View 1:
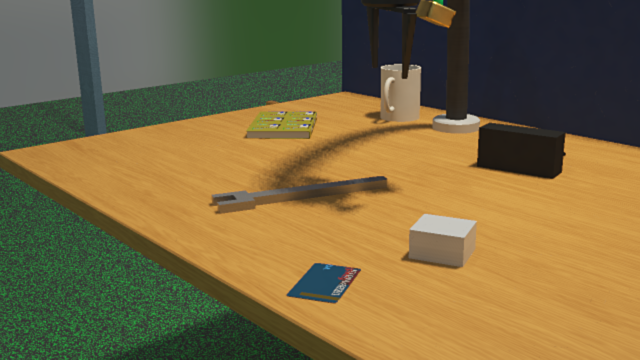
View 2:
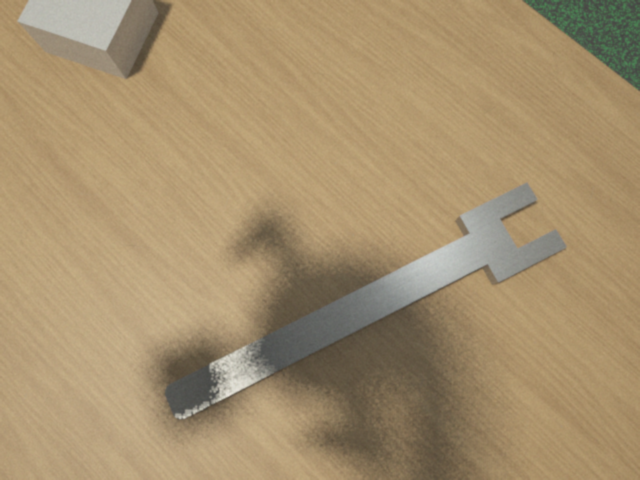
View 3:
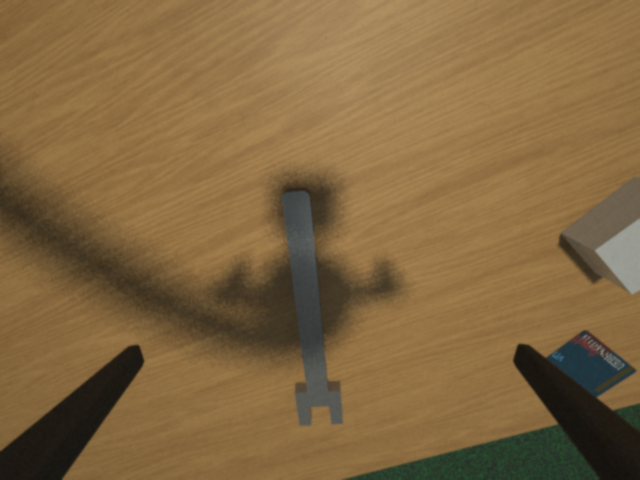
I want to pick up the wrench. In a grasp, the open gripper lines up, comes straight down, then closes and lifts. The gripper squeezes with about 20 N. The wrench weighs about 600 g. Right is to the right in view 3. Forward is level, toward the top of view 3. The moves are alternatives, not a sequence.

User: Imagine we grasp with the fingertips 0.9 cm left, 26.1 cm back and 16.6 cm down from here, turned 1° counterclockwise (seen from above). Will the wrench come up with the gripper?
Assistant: No.

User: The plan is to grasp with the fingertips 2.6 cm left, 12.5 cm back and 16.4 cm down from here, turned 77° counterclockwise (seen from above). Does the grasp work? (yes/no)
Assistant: no

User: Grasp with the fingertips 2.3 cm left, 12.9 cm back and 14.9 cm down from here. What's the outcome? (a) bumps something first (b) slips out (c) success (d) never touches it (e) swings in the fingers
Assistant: d

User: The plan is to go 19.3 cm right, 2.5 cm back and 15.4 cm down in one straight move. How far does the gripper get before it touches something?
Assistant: About 21.8 cm

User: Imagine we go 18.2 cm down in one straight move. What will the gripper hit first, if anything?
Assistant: The table

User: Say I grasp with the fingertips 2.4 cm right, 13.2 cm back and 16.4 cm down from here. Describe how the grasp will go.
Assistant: It's held firmly, and lifts cleanly.

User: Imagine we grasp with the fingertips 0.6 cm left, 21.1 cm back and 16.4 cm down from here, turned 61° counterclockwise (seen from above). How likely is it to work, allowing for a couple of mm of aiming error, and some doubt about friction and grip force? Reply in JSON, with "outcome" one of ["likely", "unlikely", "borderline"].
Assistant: {"outcome": "borderline"}

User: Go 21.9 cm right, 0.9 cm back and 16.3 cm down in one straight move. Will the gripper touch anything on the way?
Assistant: Yes.

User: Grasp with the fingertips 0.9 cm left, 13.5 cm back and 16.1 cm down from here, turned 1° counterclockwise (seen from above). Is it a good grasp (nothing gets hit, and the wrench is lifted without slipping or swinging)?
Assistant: Yes

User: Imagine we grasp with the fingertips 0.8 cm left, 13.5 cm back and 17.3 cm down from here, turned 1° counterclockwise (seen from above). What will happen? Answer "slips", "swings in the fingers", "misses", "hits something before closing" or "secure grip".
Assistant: hits something before closing
